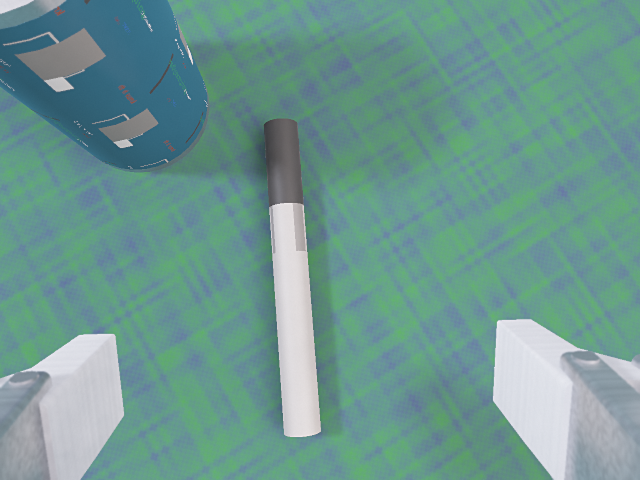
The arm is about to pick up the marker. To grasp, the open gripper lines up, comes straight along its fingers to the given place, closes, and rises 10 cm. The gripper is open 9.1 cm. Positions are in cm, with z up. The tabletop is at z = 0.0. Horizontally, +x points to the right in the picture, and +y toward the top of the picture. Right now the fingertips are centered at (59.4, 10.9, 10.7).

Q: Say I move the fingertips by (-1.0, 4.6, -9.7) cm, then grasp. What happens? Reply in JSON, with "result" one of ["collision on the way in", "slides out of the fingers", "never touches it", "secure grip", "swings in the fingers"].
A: {"result": "secure grip"}

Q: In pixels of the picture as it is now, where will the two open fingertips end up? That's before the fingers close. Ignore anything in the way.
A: (186, 245) and (385, 239)

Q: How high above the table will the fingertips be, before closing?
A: 0.9 cm
